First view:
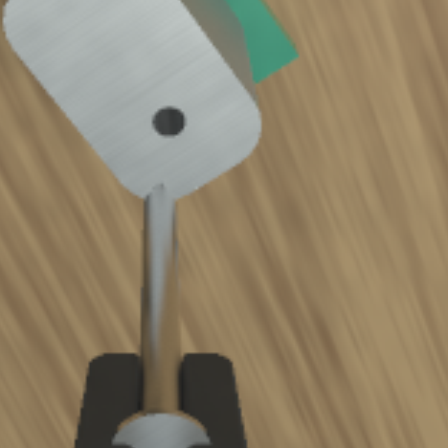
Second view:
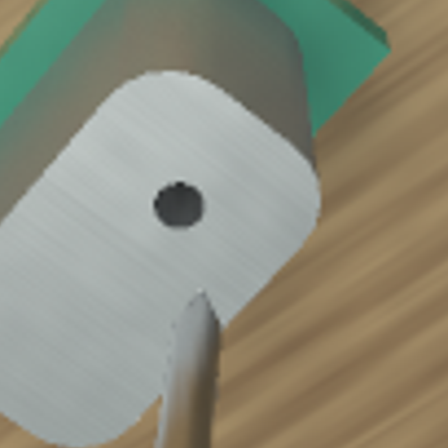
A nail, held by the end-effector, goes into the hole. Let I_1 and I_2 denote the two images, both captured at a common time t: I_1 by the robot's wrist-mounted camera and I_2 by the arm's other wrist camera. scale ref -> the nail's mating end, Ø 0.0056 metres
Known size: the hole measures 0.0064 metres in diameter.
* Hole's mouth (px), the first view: (169, 121)
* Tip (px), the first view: (159, 183)
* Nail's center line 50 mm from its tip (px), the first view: (160, 336)
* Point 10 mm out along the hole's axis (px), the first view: (169, 144)
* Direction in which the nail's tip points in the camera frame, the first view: [0.00, -0.35, 0.94]
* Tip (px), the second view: (201, 293)
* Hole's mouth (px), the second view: (179, 206)
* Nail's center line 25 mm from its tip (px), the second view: (187, 412)
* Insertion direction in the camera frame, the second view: [0.03, -0.43, 0.90]
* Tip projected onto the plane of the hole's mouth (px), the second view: (202, 213)
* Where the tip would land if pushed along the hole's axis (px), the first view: (159, 133)

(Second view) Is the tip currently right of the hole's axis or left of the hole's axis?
Right

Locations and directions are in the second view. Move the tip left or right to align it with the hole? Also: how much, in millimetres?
Left, 2.9 mm

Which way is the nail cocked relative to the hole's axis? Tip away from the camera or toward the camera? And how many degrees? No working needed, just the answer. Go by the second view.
Toward, 1°

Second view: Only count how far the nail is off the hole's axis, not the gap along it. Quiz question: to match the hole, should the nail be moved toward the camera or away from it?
Toward it

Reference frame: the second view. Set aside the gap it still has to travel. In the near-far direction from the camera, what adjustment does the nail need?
Move it nearer the camera.

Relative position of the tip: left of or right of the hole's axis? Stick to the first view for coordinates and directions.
Left

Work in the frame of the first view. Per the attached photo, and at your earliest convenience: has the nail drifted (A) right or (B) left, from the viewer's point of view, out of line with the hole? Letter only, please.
B
